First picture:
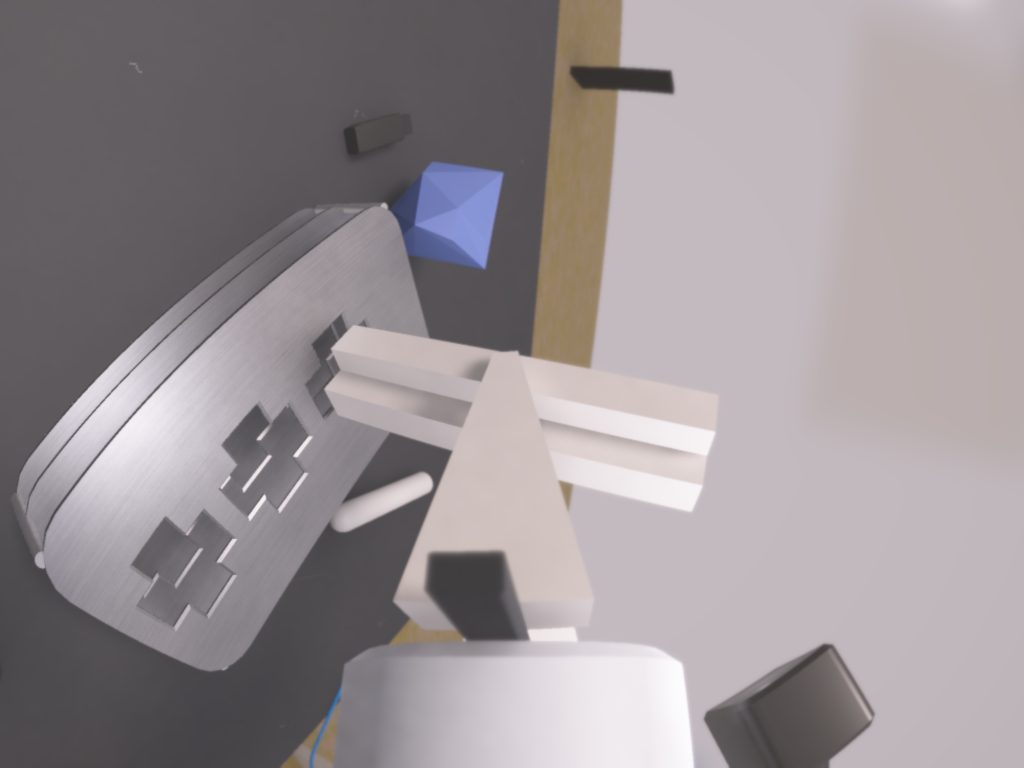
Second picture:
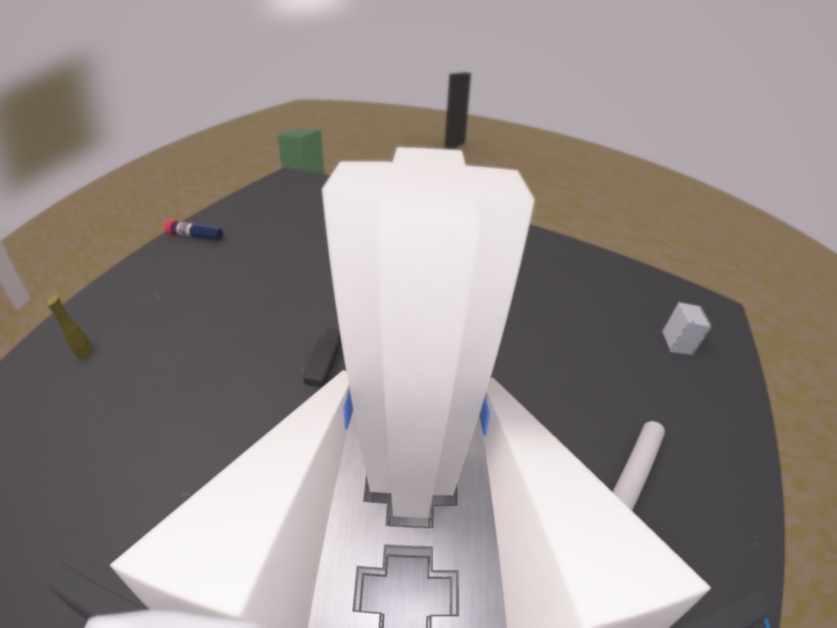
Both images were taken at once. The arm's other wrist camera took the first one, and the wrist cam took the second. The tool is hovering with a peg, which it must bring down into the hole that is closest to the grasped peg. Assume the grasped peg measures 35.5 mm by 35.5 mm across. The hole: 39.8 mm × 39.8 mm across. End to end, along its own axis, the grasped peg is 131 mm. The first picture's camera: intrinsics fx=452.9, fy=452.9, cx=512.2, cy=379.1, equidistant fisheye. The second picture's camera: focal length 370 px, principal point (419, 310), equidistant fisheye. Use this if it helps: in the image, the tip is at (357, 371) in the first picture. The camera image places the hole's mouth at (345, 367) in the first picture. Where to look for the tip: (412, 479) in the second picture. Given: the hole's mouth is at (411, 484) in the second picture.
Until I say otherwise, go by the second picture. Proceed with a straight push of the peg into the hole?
Yes. It's lined up and straight, so guide it straight in.
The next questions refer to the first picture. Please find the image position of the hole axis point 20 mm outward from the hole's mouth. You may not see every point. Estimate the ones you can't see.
(383, 377)
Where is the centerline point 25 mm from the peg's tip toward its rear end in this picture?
(407, 383)
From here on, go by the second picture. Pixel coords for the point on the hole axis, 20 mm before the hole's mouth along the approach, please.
(412, 466)
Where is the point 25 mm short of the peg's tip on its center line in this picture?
(413, 454)
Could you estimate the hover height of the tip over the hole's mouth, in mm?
6.4
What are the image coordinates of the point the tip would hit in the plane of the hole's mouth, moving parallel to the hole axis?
(411, 484)
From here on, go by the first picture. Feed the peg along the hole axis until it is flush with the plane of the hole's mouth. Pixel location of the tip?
(345, 368)
